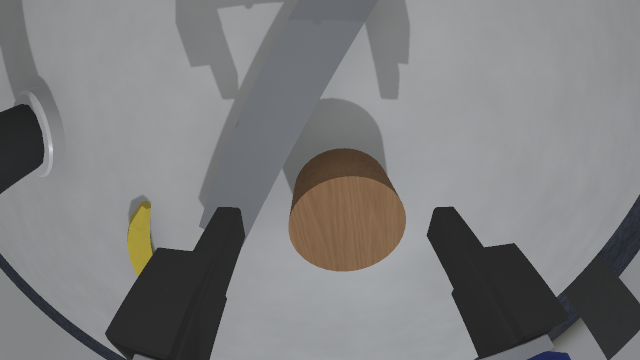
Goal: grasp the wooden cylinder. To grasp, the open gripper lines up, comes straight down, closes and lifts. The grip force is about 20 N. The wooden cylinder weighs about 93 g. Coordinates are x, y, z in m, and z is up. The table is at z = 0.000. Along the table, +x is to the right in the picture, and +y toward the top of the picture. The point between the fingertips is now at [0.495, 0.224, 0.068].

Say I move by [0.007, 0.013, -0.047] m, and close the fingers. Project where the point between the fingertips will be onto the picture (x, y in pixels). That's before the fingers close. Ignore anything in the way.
[346, 157]

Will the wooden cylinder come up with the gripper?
No.

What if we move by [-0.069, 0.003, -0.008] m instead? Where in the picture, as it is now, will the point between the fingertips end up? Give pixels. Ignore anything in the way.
[196, 207]

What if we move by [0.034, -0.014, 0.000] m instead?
[406, 244]

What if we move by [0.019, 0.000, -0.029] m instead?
[369, 191]

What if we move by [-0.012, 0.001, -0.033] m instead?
[312, 186]

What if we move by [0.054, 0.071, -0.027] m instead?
[448, 63]

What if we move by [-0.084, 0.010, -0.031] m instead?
[187, 173]

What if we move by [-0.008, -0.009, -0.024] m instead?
[320, 211]
